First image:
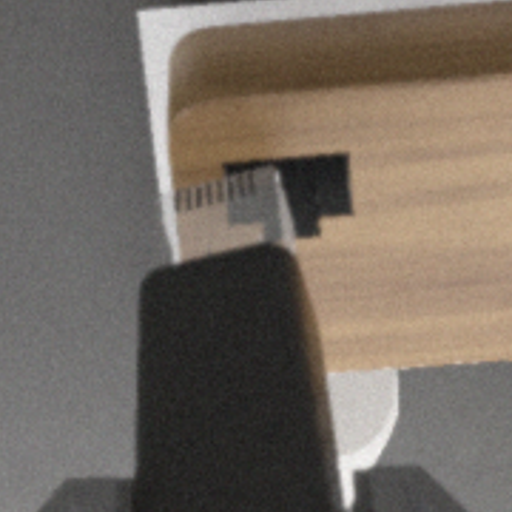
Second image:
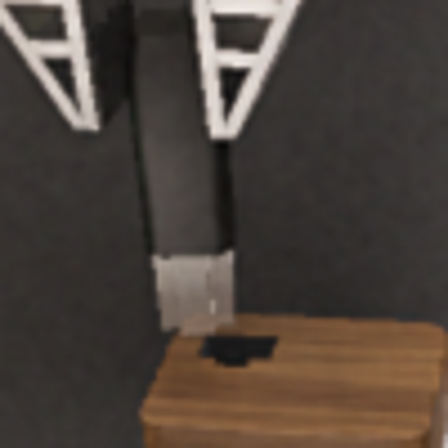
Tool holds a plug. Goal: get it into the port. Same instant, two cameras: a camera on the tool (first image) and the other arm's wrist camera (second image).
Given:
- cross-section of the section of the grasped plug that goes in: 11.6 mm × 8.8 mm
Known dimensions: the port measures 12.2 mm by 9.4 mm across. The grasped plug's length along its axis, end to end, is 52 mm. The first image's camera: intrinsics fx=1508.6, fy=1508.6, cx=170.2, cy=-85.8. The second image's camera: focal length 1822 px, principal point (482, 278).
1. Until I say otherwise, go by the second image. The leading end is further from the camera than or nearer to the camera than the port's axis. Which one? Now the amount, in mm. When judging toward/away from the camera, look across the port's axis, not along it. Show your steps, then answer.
The second image: leading end at (199, 316), port at (238, 346)
The first image: leading end at (223, 207), port at (288, 189)
Let g be the gap along the axis, d the offset away from the second image's camera, and s the offset to the right in the second image
s ≈ -5.6 mm
In the second image it looks 5.5 mm out along the axis: 0.84 g + 0.54 d + 0.01 s = 5.5
In the first image it looks 1.1 mm out along the axis: 0.54 g - 0.82 d - 0.21 s = 1.1
Solving: g = 4.6 mm, d = 3.1 mm
Answer: Further, 3.1 mm
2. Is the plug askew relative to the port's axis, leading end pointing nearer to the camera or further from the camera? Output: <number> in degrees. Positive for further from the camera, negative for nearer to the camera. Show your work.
If it were straight, the plug would be seen about 58° from end-on
It's seen about 57° from end-on
Its back end leans 58 - 57 = 1° nearer to the camera, so its leading end points further from the camera
Answer: 1
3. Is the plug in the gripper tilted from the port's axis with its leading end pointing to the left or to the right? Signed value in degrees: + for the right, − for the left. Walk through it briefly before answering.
Leading end at (199, 316)
50 mm back along its center line: (171, 36)
If it were straight, that would be at (170, 31)
The difference has a component of 0.6 px to the right
At about 6.83 px/mm, that's 0.6 / 6.83 = 0.1 mm
Its back end leans asin(0.1 / 50) = 0° that way
Answer: 0
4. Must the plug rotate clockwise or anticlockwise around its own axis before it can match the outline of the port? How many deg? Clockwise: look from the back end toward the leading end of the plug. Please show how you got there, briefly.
Across its leading end, its midline runs from (163, 318) to (235, 315)
Matched to the port, that would run from (165, 314) to (234, 318)
So it's rolled about 10° anticlockwise
Answer: Clockwise, 10 degrees
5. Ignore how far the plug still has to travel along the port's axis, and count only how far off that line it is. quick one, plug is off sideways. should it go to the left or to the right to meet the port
to the right
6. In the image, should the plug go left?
No
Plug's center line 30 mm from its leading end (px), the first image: (238, 436)
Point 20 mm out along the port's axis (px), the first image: (303, 317)
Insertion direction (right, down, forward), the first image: [0.01, -0.37, 0.93]
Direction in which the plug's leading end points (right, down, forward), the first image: [0.00, -0.40, 0.92]
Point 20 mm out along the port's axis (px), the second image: (228, 240)
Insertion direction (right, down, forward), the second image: [0.01, 0.86, 0.52]
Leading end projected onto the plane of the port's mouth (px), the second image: (202, 340)
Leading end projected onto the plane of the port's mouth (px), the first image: (222, 181)
